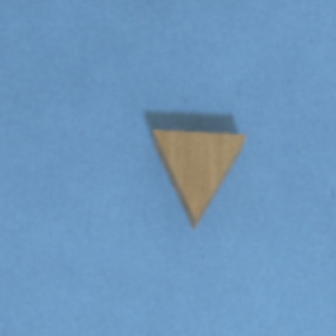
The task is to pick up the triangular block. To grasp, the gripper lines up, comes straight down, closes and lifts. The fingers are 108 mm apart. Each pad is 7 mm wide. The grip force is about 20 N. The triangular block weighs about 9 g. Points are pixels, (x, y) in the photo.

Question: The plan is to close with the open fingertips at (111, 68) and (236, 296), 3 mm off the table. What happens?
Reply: It's held firmly, and lifts cleanly.
